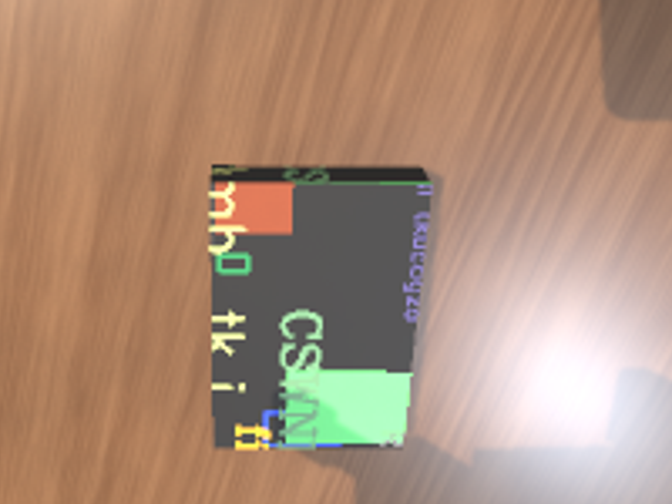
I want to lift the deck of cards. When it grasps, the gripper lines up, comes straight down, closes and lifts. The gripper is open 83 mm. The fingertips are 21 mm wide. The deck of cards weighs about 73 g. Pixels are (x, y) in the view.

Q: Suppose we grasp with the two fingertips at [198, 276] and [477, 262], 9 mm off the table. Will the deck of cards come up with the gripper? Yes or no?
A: Yes
